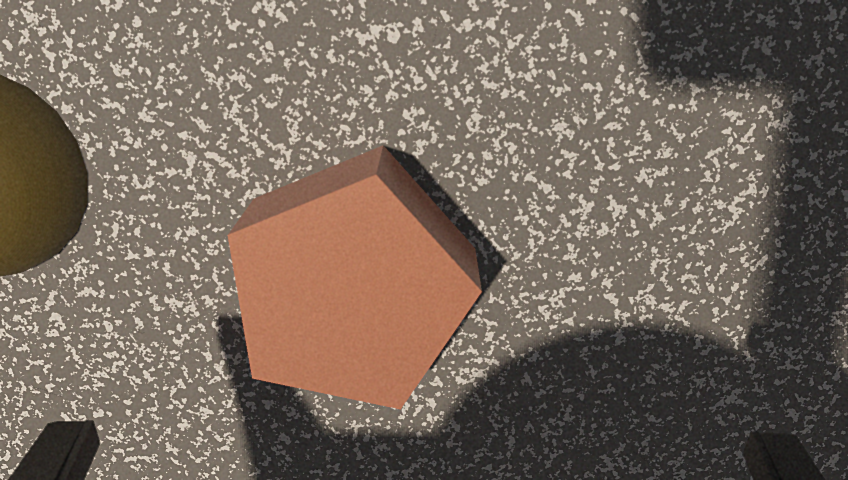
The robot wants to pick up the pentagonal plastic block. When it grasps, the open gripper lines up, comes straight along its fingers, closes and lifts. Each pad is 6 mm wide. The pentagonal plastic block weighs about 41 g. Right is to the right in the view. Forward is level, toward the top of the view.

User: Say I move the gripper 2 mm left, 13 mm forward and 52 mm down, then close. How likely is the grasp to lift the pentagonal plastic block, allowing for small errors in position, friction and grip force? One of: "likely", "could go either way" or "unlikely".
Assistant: likely

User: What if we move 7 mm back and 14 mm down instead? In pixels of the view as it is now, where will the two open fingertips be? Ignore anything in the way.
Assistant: (131, 419) and (713, 429)
